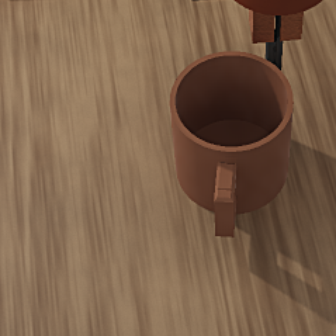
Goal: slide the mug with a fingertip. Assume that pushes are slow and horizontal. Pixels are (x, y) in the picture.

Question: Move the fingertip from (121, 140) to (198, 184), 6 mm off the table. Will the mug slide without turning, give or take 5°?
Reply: No
